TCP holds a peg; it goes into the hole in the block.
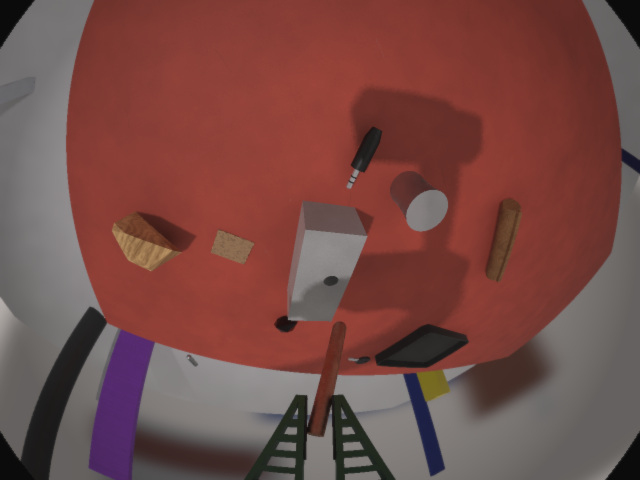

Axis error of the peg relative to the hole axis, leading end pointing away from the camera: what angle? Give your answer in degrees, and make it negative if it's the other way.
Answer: 9
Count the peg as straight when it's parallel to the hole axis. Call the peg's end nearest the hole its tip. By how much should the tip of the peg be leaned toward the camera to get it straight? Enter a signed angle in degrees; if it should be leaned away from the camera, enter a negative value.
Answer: 9°
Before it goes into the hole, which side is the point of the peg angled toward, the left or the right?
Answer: It's angled toward the right.
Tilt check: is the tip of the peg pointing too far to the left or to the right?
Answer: right
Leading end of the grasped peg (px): (340, 322)
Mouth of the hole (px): (331, 280)
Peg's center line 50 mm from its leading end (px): (322, 405)
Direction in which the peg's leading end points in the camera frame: [0.21, -0.52, 0.83]
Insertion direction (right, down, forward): [-0.11, -0.62, 0.78]
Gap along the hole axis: 32.0 mm
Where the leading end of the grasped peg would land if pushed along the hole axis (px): (332, 281)
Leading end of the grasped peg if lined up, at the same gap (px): (338, 322)
